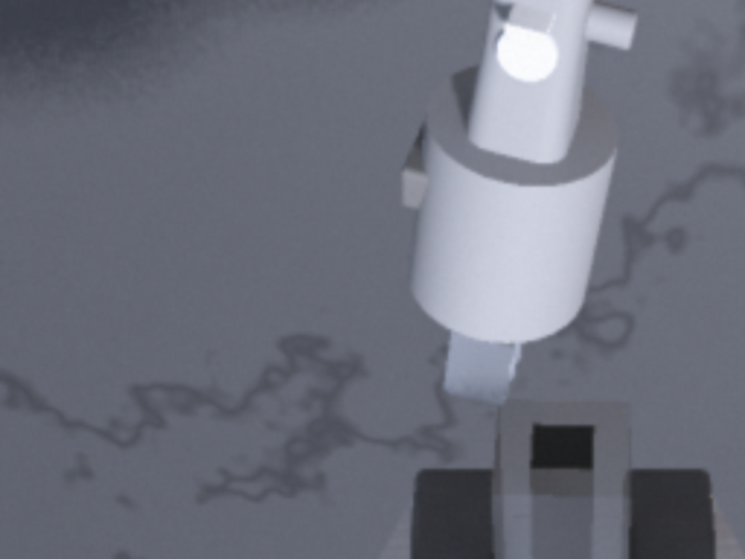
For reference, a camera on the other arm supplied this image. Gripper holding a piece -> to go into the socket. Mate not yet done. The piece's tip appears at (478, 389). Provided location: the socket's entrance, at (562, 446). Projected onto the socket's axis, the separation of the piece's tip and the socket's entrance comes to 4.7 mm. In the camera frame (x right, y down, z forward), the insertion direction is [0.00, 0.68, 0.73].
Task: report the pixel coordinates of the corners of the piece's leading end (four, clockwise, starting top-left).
(464, 371), (502, 381), (493, 408), (454, 398)
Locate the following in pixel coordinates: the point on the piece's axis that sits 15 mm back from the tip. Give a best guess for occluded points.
(508, 211)
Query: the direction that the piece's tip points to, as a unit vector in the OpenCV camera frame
[-0.15, 0.65, 0.75]
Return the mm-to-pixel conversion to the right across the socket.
14.9
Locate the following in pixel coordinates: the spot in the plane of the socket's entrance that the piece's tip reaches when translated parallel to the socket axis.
(481, 440)
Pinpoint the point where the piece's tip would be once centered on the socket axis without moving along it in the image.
(562, 395)
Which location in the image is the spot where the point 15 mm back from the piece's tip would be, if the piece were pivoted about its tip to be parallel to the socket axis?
(469, 202)
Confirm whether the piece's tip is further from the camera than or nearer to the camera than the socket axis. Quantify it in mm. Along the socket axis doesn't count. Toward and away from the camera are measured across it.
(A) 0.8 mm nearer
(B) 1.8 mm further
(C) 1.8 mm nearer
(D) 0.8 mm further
D
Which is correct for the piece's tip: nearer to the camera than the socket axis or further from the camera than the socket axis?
Further
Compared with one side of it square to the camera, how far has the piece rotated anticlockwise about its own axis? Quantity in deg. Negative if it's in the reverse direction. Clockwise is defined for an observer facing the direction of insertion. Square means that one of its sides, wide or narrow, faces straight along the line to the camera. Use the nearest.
-7
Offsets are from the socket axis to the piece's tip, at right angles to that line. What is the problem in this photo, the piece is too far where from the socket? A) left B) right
A
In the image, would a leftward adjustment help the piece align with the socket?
No
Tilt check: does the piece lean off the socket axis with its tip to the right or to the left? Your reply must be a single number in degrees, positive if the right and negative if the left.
-9
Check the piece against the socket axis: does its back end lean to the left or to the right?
Right
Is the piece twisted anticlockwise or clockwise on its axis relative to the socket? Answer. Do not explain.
Clockwise
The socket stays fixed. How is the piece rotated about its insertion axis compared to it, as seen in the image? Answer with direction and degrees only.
clockwise 10 degrees
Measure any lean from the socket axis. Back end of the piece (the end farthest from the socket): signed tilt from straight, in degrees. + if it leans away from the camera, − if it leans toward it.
-3°
